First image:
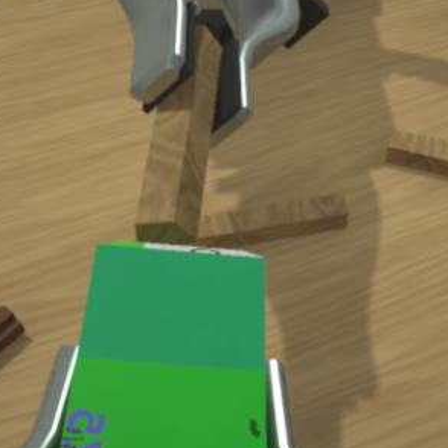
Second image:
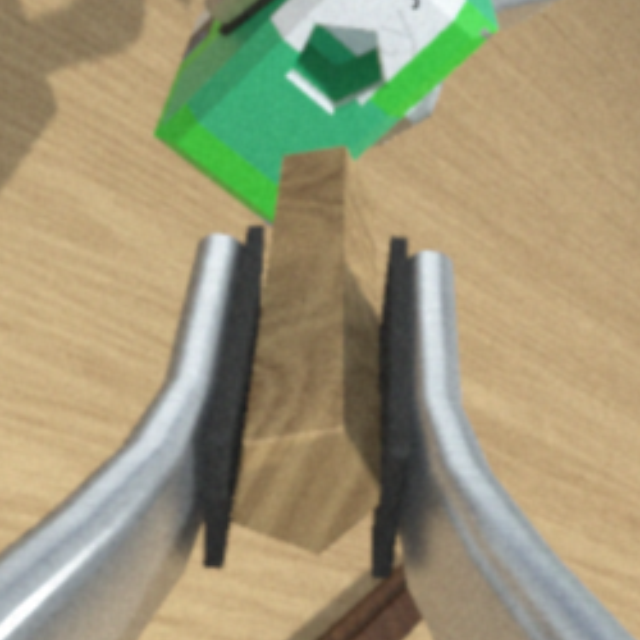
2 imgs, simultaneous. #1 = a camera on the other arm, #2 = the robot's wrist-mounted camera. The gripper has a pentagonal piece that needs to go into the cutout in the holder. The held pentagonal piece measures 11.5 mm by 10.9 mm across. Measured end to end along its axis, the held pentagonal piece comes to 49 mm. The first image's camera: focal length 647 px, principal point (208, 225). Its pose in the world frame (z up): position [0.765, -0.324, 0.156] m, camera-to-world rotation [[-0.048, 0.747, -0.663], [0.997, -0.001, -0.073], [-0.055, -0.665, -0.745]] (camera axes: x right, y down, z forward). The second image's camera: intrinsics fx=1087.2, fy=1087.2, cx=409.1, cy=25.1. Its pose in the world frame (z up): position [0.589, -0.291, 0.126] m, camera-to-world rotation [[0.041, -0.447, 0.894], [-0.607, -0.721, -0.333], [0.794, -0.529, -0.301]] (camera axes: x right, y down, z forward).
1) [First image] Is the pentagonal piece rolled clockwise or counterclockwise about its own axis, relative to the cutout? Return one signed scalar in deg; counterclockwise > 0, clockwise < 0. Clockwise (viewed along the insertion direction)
16.7
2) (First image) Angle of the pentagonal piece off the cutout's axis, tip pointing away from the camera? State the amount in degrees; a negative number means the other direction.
5.1
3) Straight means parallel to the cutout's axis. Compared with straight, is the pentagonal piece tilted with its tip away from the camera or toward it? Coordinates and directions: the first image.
It's tilted with its tip away from the camera.
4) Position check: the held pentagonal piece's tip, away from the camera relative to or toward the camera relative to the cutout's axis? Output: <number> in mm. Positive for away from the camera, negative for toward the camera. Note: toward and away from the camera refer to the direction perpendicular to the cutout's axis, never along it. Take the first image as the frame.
6.8
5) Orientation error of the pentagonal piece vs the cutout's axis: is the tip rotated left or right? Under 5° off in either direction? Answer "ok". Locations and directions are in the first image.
ok
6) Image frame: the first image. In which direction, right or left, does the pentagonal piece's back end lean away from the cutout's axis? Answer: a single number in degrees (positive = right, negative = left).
2.9
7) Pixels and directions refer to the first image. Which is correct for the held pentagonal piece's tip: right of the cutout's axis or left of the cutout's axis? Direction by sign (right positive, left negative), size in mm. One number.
-4.1
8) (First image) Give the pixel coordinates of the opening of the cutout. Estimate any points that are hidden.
(182, 299)
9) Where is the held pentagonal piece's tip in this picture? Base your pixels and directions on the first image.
(163, 237)
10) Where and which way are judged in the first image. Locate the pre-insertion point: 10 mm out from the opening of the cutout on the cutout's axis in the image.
(186, 245)
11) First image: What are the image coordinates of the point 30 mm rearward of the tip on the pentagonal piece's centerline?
(183, 109)
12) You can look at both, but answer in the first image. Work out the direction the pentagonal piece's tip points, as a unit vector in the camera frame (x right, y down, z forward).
[-0.10, 0.85, -0.53]
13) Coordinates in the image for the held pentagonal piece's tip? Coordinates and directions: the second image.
(321, 188)
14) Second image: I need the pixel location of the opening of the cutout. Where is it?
(339, 66)
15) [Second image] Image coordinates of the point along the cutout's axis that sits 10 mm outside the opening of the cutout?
(336, 103)
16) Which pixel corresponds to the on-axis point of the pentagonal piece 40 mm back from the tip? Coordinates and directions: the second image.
(309, 413)
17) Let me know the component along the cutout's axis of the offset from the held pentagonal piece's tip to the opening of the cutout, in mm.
16.0 mm
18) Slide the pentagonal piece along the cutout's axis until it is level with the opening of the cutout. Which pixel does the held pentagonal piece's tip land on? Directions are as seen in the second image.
(327, 121)
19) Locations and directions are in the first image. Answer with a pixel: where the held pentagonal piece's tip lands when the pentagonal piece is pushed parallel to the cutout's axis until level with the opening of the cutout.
(154, 318)
